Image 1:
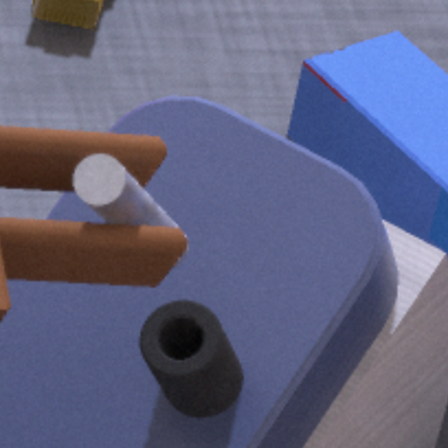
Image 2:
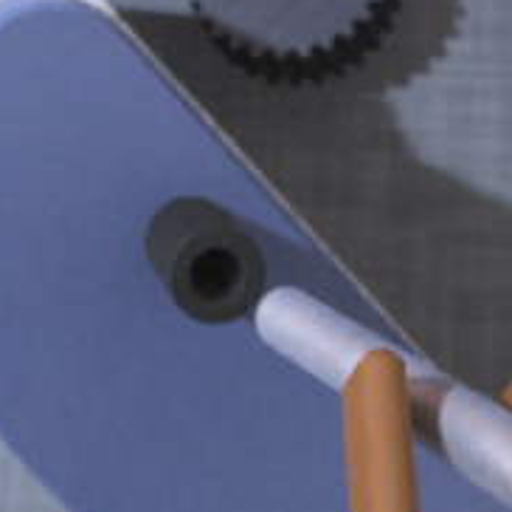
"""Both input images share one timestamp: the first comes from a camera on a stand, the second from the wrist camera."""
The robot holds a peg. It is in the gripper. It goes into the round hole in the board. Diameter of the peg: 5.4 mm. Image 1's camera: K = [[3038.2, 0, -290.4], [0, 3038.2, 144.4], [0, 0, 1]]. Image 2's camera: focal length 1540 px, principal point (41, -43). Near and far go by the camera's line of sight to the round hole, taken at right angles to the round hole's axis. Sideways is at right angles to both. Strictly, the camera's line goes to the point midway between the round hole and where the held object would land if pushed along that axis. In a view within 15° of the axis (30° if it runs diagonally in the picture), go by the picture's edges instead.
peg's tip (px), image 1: (165, 246)
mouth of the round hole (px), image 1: (180, 337)
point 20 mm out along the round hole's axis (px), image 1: (148, 280)
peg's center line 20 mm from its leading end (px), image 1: (138, 219)
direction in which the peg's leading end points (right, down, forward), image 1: [0.29, 0.18, 0.94]
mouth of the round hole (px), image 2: (216, 275)
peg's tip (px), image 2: (284, 317)
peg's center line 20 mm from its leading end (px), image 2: (407, 394)
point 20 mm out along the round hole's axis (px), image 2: (259, 331)
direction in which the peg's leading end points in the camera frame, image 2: [-0.32, -0.07, 0.95]
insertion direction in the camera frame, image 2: [-0.09, -0.05, 0.99]
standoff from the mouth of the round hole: 28 mm
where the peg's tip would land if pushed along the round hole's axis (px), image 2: (219, 241)
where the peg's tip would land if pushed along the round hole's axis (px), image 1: (209, 331)

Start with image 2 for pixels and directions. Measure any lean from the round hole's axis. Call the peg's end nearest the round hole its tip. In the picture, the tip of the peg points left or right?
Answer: left

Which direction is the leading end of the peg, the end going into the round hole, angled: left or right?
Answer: left

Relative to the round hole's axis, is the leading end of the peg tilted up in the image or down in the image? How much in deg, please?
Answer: 1.1° up

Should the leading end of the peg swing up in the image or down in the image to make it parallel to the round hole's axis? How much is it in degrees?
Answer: 1.1° down

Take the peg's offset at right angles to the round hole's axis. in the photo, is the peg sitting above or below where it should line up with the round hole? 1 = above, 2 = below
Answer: 1

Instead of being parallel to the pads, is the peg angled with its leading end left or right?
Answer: left
